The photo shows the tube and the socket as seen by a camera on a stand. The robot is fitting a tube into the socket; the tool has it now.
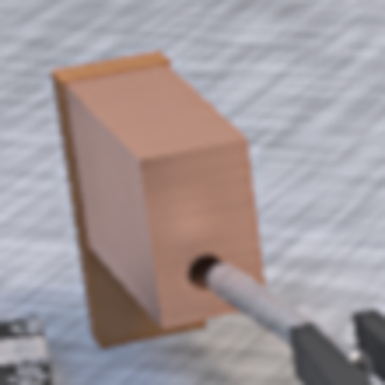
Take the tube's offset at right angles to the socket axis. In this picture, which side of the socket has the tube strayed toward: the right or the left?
It has strayed toward the right.

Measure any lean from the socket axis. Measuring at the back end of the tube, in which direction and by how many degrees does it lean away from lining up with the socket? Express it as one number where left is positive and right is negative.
-8°

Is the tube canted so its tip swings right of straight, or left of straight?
Left

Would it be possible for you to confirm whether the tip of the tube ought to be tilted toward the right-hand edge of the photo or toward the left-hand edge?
It ought to be tilted toward the right-hand edge.
